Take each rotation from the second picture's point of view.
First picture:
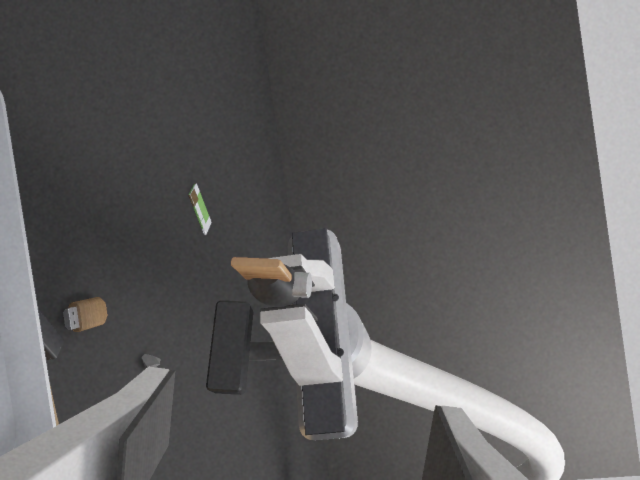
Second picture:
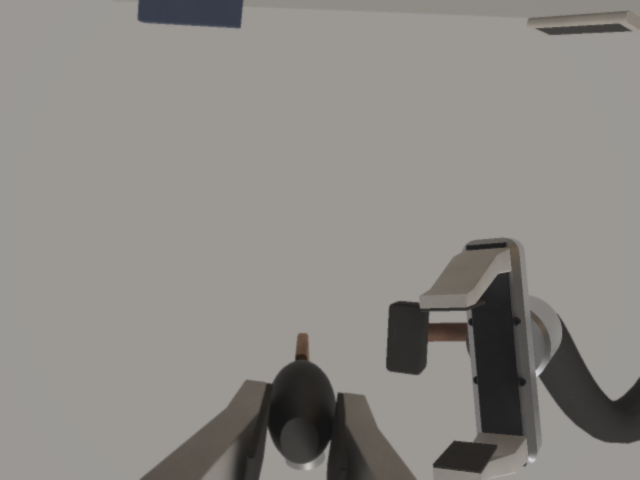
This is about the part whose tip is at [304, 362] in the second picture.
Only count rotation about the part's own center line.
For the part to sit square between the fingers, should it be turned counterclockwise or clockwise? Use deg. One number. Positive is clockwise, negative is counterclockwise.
10.4
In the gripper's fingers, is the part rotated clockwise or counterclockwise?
counterclockwise
